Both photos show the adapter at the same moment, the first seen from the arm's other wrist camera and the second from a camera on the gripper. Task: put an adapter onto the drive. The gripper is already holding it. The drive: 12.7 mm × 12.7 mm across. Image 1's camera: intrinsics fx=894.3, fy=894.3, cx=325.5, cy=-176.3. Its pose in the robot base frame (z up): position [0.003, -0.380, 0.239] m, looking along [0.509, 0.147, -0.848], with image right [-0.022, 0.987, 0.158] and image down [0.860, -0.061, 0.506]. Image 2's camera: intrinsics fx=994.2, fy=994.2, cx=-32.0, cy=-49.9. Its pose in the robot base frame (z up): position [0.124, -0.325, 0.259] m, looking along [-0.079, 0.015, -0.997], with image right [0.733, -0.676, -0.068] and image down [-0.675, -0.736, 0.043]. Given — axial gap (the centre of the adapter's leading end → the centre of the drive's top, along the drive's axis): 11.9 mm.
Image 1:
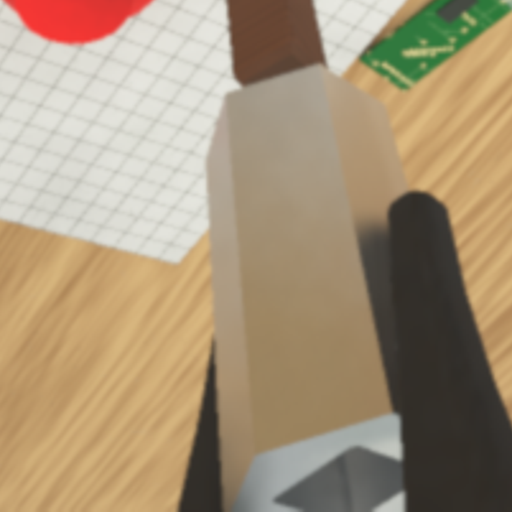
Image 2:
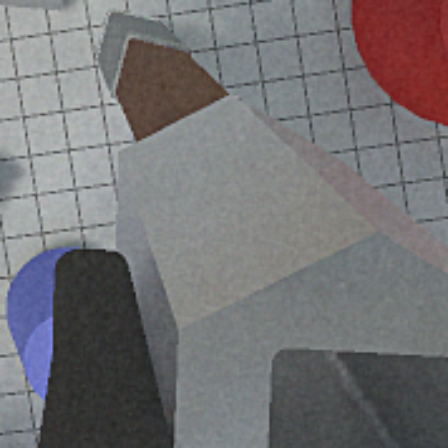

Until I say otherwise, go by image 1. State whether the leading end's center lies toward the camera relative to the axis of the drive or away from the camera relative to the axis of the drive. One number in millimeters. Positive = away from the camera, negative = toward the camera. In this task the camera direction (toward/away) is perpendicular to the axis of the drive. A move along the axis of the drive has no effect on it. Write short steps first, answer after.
Image 1: leading end at (295, 130), drive at (283, 84)
Image 2: leading end at (227, 218), drive at (225, 180)
Let g be the gap along the axis, d the offset away from image 1's camera, and s the offset to the right in image 1
s ≈ 0.7 mm
In image 1 it looks 7.2 mm out along the axis: 0.73 g + 0.68 d = 7.2
In image 2 it looks -2.4 mm across the axis (right is positive): 0.97 d - 0.25 s = -2.4
Solving: g = 12.0 mm, d = -2.3 mm
Answer: -2.3

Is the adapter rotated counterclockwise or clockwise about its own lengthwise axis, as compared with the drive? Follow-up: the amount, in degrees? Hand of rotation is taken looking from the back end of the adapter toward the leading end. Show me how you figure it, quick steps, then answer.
Across its leading end, its midline runs from (239, 175) to (353, 83)
Matched to the drive, that would run from (228, 168) to (363, 91)
So it's rolled about 12° counterclockwise
Answer: 12° counterclockwise

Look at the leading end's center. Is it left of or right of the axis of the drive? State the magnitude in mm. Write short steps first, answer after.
Leading end at (295, 130), drive at (283, 84)
Gap along the axis ≈ 11.9 mm
Pushed straight on, it lands at (285, 74)
Its miss has a component of 4.0 px right
Scale that way ≈ 5.95 px/mm
Offset = 4.0 / 5.95 = 0.7 mm
Answer: 0.7 mm right
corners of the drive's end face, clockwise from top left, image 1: (239, 82), (292, 51), (325, 86), (274, 115)
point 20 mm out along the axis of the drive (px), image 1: (299, 184)
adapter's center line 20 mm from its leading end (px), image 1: (313, 246)
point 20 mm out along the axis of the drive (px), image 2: (260, 230)
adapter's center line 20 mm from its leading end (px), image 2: (266, 283)
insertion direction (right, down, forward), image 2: [0.07, -0.04, 1.00]
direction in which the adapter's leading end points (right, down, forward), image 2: [0.07, -0.04, 1.00]
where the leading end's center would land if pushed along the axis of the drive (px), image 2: (209, 189)

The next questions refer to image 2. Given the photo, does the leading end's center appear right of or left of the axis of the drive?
left

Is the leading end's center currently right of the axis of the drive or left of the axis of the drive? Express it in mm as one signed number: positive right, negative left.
-2.0
